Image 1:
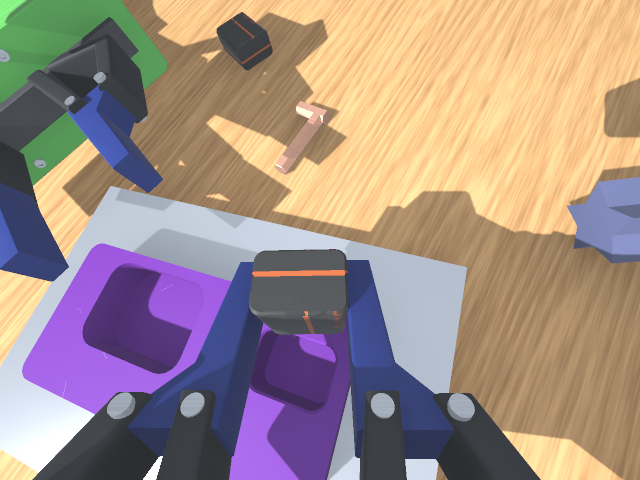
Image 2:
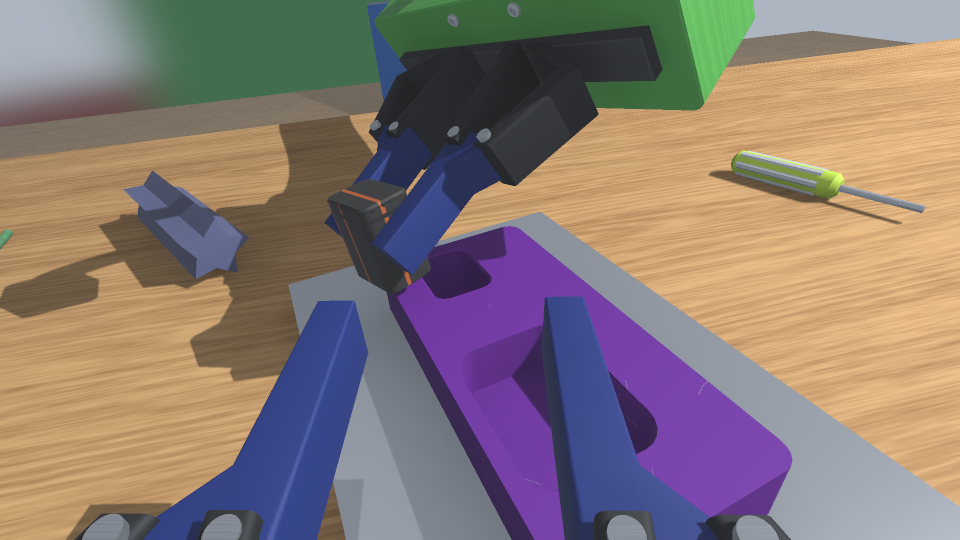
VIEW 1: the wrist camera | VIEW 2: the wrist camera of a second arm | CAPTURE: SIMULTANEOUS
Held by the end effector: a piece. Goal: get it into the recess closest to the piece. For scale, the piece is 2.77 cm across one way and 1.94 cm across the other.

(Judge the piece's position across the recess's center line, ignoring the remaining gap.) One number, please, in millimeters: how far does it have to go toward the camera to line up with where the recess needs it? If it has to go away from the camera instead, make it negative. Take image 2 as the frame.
-5 mm
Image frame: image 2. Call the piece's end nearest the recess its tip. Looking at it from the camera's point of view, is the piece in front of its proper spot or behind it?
front
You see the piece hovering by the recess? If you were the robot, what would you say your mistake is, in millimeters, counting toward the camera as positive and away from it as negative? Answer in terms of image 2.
+5 mm
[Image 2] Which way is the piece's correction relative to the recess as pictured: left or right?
Right
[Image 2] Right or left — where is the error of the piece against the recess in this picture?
Left
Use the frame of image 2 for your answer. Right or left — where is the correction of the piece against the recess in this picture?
Right
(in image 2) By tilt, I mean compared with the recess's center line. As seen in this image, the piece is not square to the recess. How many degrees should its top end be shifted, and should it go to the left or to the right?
8 degrees, to the right
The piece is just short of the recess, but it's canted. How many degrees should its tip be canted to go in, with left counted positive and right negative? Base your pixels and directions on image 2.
+8°
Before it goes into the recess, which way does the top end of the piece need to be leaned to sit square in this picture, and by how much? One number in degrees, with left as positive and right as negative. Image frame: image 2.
-8°
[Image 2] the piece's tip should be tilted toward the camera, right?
no
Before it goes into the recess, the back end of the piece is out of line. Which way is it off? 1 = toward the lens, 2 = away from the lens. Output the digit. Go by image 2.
2
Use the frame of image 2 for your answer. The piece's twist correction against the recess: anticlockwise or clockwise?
The twist correction is clockwise.
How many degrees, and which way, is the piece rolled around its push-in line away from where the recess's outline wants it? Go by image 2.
18° counterclockwise.
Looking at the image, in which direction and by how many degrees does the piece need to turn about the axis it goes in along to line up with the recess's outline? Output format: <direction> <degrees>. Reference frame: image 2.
clockwise 18
